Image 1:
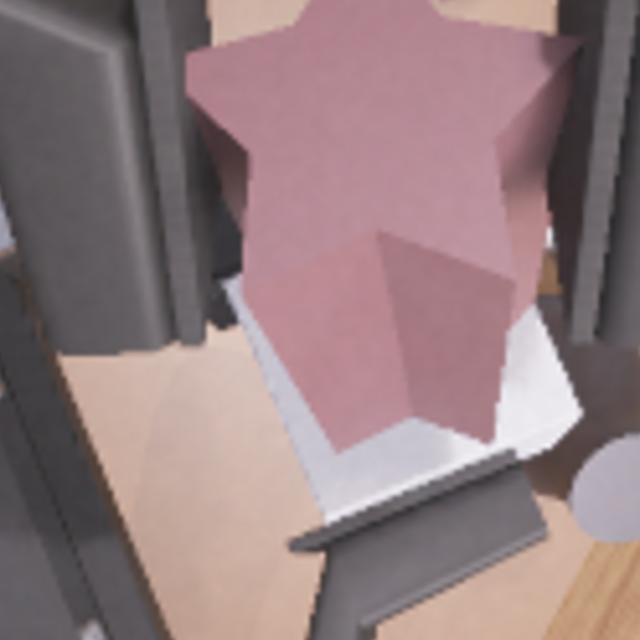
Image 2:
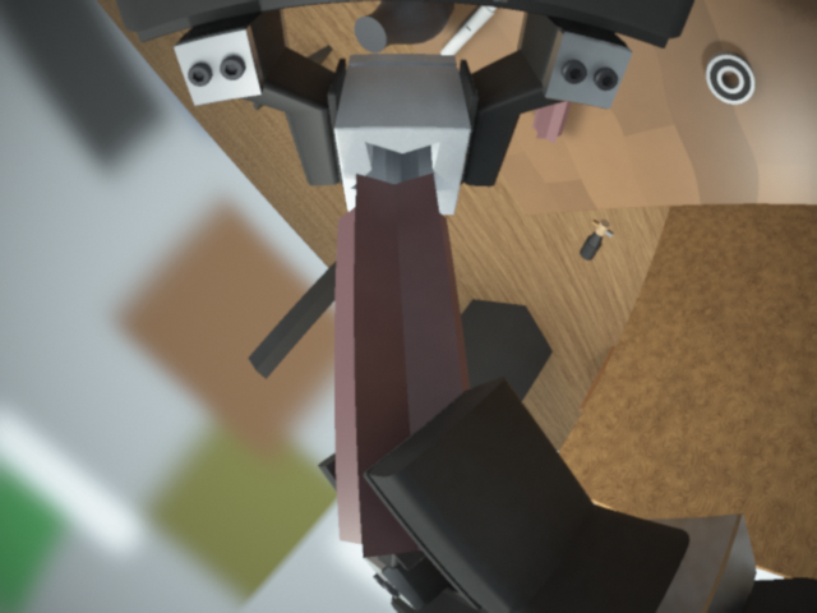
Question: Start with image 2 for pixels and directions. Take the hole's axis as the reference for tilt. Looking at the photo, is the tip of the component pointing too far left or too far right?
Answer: It's pointing too far left.
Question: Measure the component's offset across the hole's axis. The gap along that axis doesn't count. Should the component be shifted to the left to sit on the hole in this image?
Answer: No
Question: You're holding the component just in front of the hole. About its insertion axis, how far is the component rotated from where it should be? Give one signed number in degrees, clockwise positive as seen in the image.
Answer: +2°
